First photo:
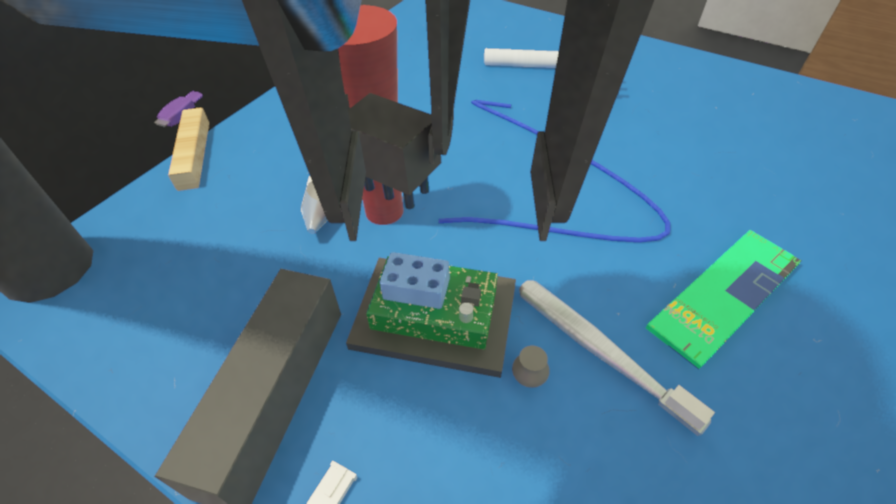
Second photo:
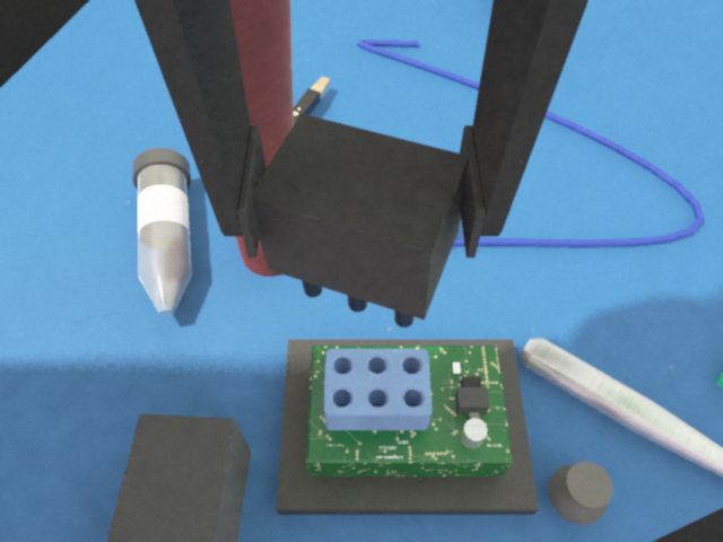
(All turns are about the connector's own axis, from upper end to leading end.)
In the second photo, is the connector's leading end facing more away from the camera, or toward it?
away

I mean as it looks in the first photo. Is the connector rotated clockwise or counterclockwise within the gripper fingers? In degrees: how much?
clockwise, 21.6 deg

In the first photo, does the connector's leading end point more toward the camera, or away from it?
away

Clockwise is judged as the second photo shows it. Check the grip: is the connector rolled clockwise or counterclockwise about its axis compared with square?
clockwise
